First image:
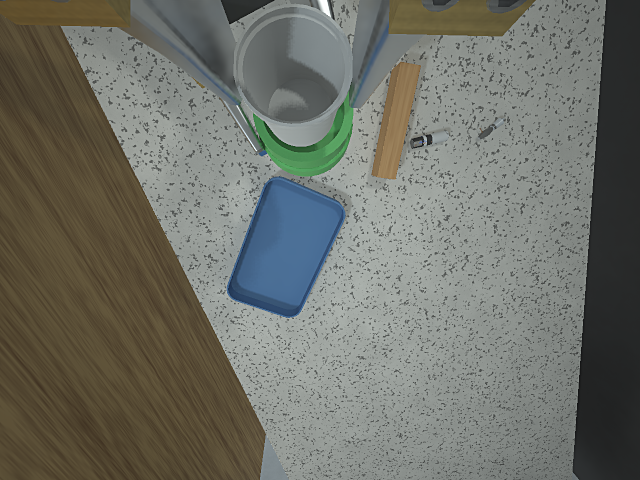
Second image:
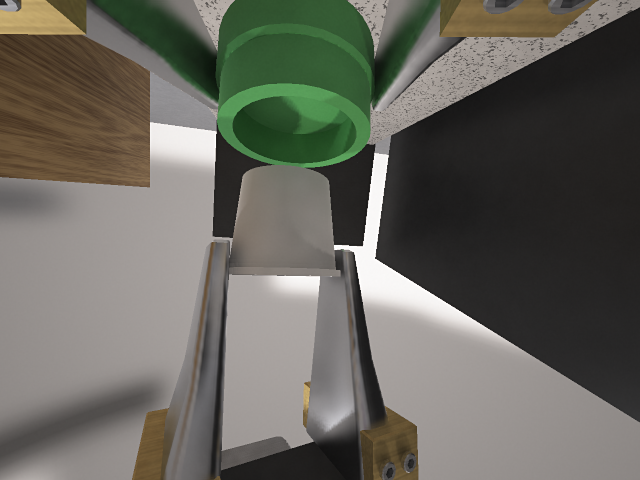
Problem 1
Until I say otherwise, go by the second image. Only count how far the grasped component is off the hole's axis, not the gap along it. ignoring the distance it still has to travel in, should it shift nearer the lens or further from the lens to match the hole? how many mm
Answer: nearer the lens, 6.4 mm
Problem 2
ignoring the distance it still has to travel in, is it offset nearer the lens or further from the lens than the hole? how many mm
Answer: further from the lens, 6.4 mm
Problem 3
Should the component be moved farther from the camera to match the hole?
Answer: No
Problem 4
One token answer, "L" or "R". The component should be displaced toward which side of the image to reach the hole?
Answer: R
